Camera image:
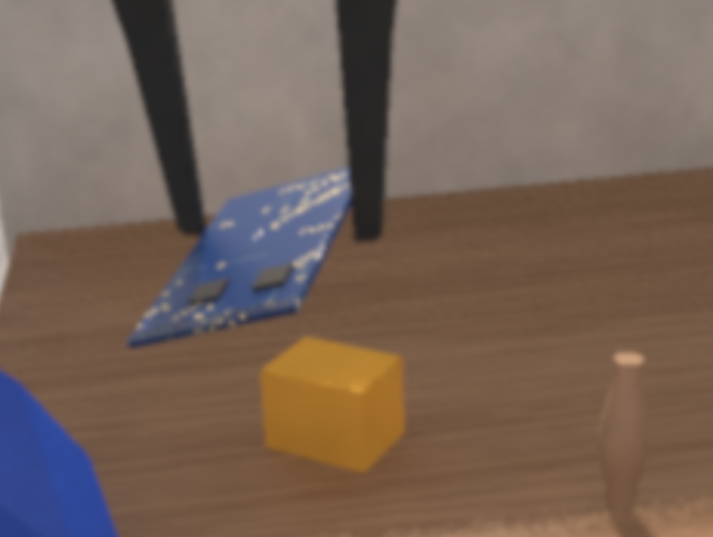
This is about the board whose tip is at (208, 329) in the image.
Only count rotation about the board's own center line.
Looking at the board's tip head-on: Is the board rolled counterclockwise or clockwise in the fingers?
Counterclockwise
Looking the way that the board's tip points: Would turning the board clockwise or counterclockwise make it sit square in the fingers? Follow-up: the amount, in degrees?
16° counterclockwise
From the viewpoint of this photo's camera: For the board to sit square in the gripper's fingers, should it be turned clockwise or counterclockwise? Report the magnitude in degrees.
16° clockwise
